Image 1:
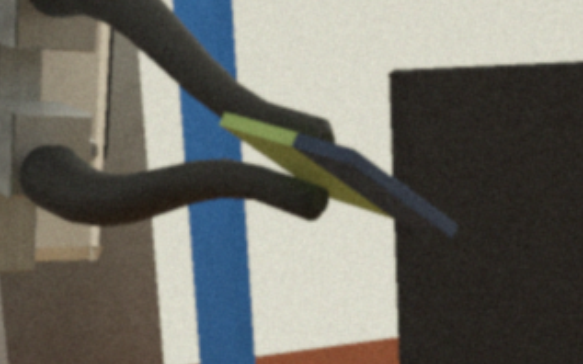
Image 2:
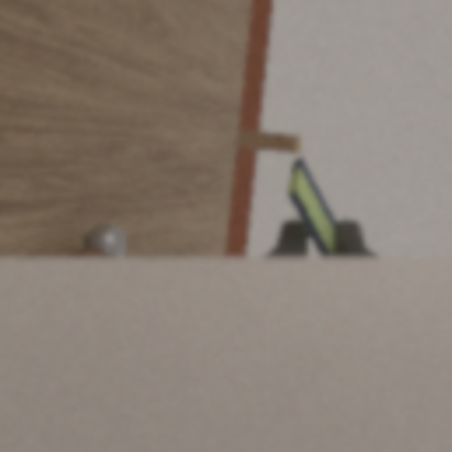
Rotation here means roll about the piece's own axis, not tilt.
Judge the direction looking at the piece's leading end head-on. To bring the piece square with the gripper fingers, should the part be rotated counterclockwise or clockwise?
Counterclockwise

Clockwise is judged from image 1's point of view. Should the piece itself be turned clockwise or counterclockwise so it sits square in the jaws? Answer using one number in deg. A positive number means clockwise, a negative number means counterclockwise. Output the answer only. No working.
-27

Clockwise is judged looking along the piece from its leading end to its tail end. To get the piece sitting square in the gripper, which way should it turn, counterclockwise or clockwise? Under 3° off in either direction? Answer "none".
Counterclockwise

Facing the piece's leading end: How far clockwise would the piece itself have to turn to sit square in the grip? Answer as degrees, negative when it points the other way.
-27

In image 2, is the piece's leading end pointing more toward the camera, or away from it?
Away
